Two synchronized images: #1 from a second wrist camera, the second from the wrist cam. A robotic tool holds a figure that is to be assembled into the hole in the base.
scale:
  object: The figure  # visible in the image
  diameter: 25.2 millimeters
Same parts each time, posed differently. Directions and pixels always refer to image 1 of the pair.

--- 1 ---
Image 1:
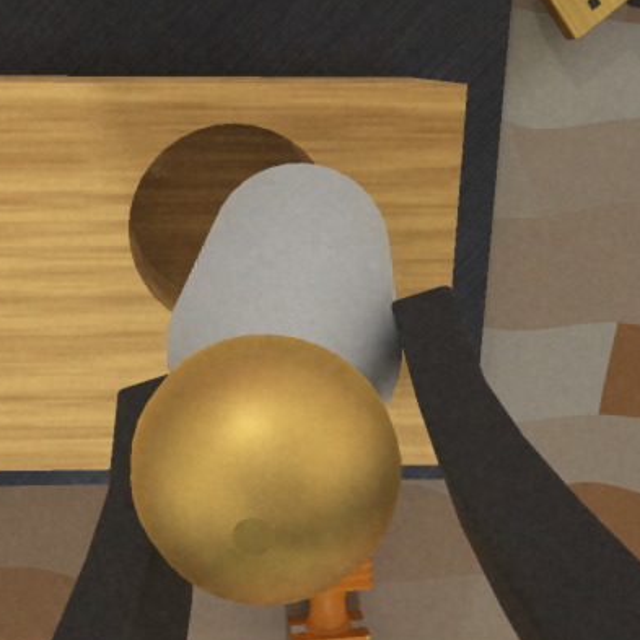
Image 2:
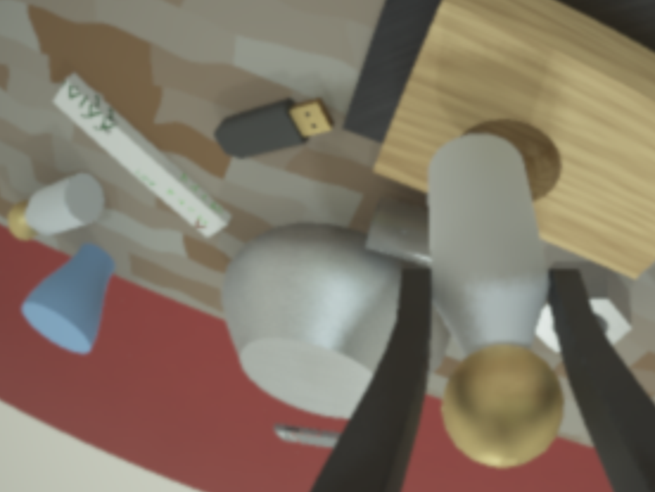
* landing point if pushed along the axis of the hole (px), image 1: (289, 239)

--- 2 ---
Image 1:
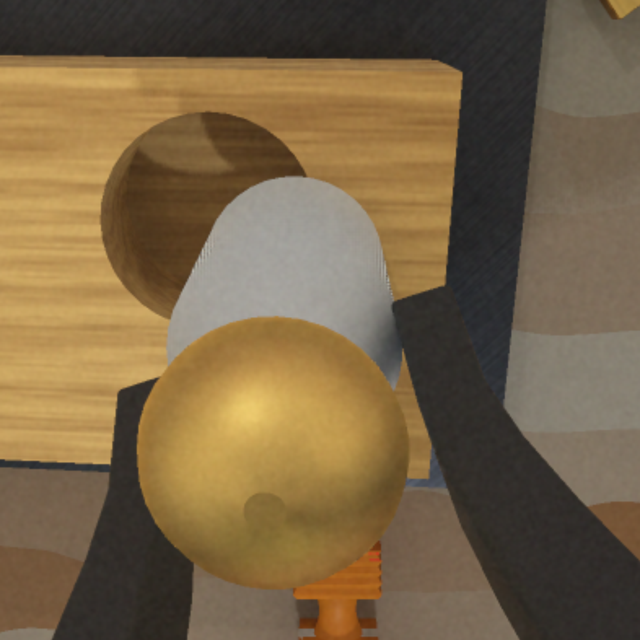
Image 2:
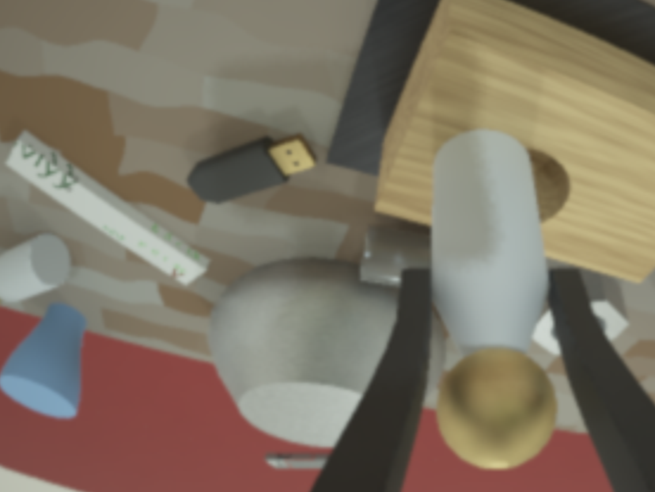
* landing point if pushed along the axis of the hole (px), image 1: (293, 263)

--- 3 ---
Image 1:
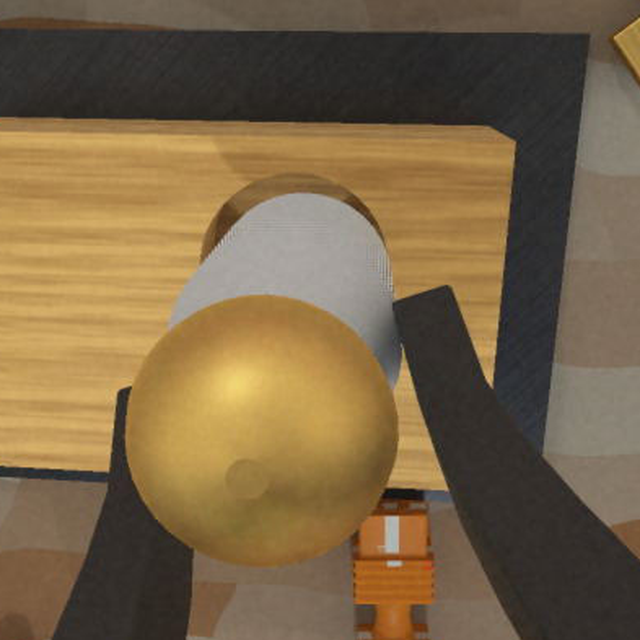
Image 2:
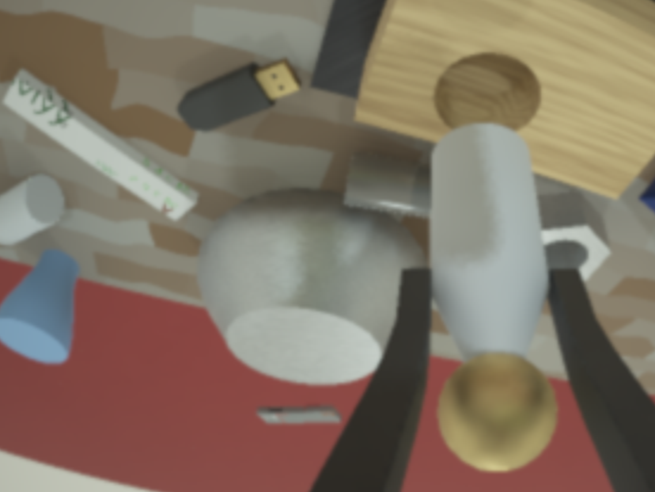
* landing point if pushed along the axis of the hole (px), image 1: (306, 250)

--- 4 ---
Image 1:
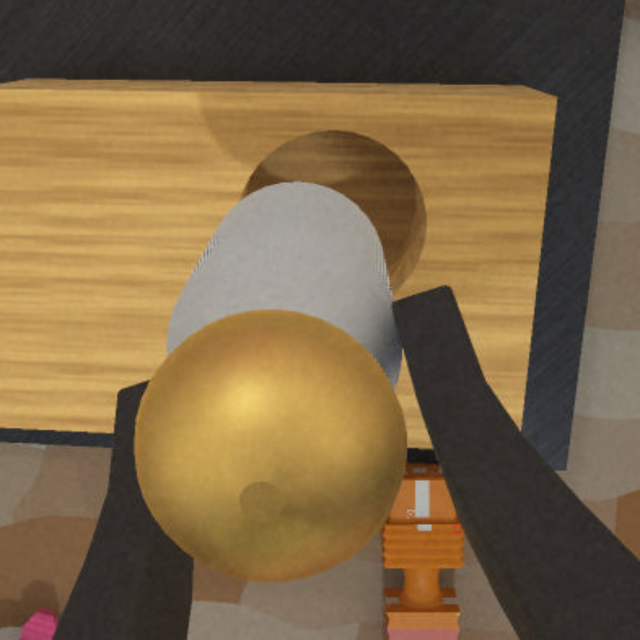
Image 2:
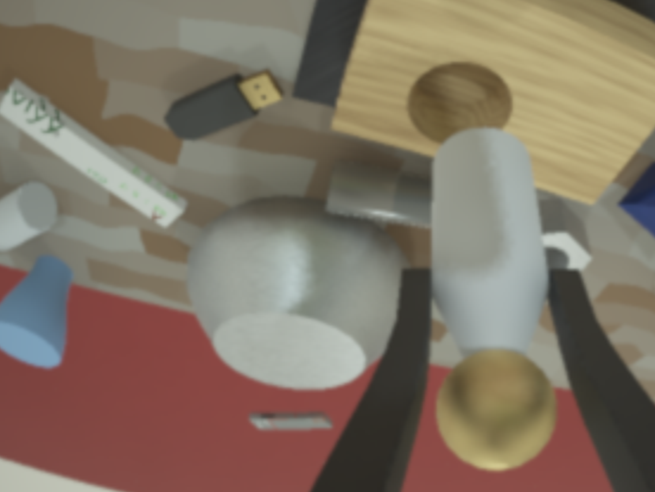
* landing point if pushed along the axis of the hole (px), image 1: (299, 236)
